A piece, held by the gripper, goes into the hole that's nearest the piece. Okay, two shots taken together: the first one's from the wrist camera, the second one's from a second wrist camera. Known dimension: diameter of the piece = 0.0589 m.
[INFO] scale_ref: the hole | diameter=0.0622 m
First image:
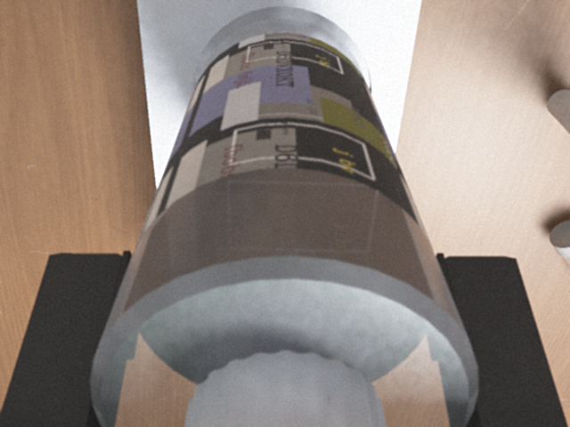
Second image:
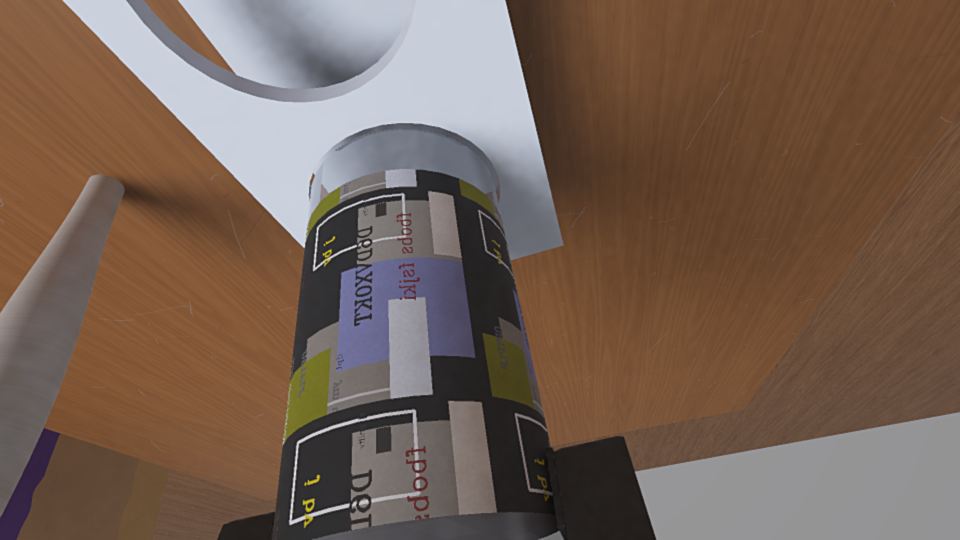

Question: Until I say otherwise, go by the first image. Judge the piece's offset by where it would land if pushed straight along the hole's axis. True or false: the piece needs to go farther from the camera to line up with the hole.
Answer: False
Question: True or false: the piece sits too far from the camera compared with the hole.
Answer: True
